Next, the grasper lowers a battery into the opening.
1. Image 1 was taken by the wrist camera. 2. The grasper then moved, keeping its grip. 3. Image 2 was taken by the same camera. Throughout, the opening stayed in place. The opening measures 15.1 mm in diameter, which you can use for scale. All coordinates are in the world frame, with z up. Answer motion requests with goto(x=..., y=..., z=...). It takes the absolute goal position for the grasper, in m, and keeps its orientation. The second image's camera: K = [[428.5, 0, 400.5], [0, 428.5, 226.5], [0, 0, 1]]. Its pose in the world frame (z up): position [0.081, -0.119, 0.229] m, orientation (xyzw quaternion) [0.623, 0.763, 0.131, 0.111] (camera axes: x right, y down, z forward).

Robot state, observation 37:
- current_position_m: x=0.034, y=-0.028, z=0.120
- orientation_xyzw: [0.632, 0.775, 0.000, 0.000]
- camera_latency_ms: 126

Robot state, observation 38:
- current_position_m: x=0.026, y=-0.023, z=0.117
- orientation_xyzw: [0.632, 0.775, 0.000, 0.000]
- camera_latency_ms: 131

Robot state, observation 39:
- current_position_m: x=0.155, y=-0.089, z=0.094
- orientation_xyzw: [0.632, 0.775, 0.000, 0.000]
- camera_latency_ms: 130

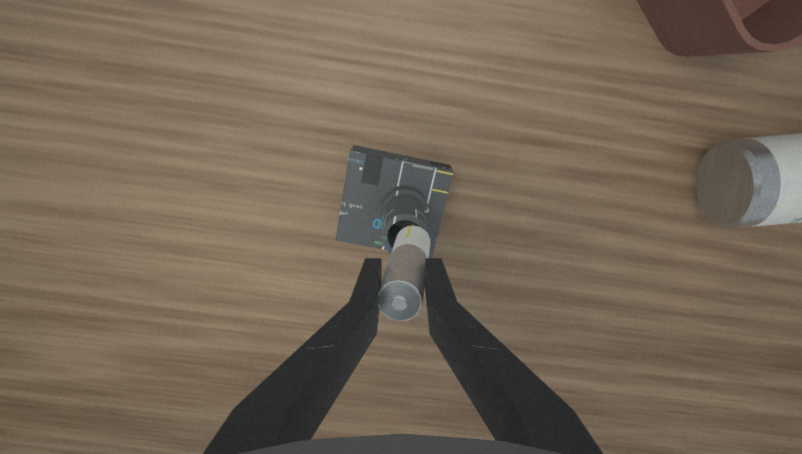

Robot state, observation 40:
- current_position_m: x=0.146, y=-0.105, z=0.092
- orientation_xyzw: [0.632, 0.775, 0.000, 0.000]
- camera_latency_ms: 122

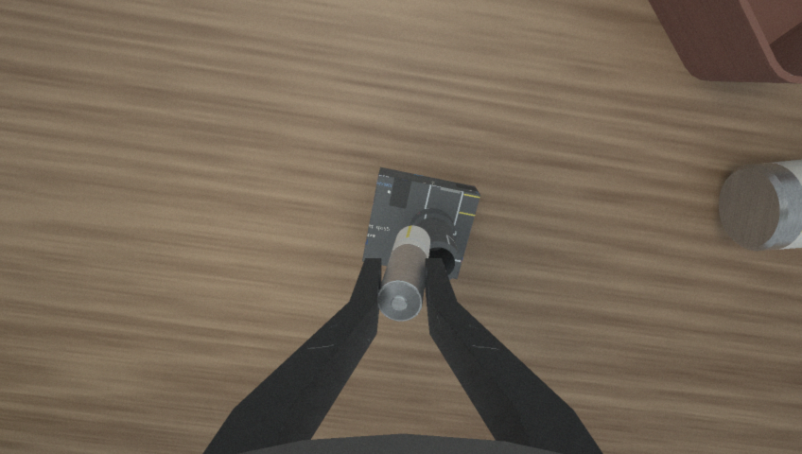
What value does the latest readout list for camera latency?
122 ms

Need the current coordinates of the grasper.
x=0.146, y=-0.105, z=0.092
